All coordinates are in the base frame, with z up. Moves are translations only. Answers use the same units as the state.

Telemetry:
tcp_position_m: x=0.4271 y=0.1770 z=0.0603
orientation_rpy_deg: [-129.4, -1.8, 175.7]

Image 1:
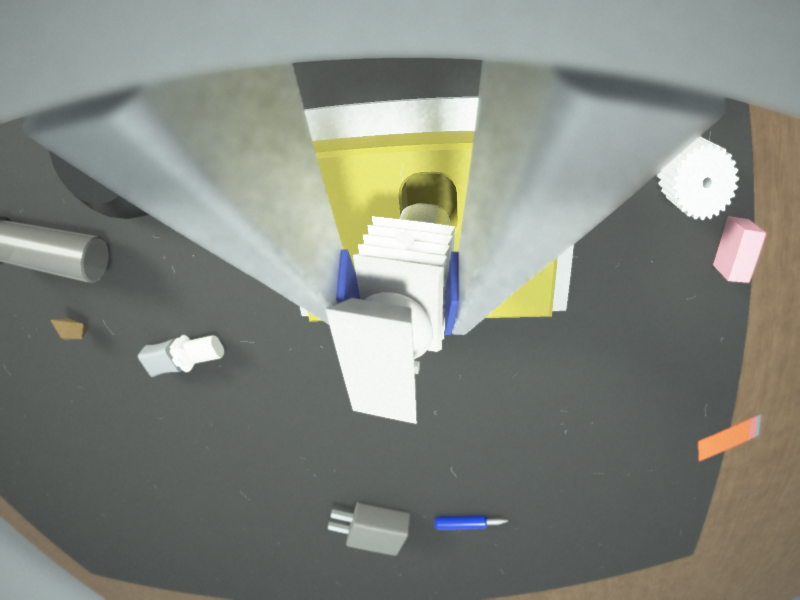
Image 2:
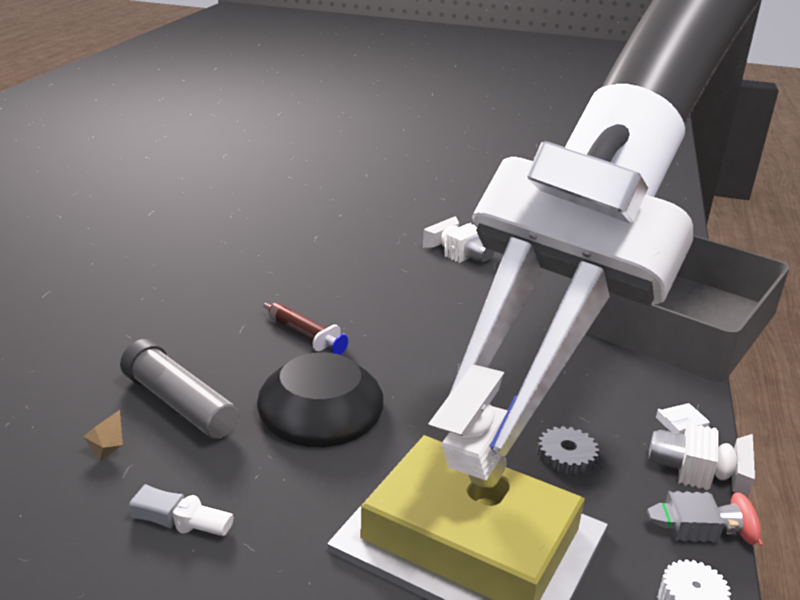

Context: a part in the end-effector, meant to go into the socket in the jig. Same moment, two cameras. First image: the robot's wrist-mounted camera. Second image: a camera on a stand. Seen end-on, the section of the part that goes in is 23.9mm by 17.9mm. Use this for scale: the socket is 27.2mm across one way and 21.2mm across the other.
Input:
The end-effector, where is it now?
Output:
x=0.4271 y=0.1770 z=0.0603
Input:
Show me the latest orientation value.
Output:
[-129.4, -1.8, 175.7]
